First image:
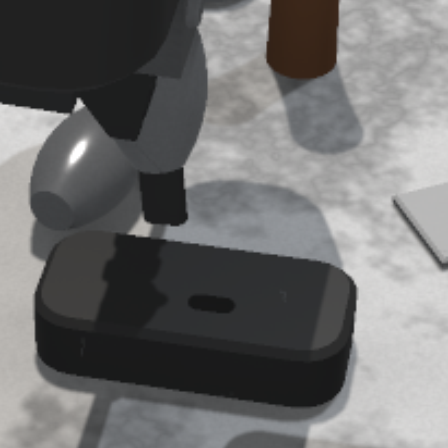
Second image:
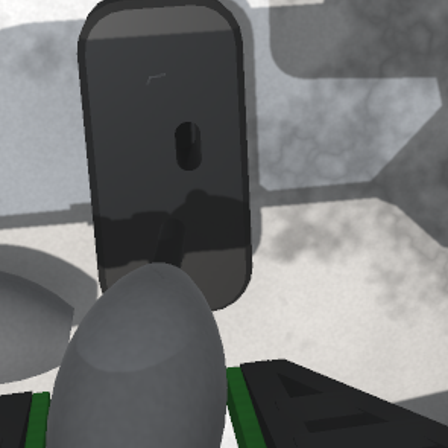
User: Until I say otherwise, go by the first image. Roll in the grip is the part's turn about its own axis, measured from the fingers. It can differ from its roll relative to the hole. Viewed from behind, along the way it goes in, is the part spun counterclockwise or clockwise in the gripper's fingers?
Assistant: clockwise
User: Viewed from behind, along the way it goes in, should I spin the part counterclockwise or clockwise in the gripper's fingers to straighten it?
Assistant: counterclockwise
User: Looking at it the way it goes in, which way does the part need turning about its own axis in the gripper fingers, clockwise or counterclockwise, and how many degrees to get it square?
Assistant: 9° counterclockwise
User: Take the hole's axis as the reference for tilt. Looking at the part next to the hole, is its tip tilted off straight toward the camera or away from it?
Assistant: Its tip is tilted off toward the camera.
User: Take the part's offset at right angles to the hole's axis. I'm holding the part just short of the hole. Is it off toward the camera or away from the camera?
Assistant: It's off away from the camera.
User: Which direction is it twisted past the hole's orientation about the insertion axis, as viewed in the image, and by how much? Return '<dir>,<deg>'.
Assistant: clockwise,10
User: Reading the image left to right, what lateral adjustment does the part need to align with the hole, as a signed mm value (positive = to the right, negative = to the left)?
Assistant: +7.4 mm
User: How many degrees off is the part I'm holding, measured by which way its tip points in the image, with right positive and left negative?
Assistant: 6°
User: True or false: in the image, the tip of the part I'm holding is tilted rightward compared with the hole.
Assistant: True
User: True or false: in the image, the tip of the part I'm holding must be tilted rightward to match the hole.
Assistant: False
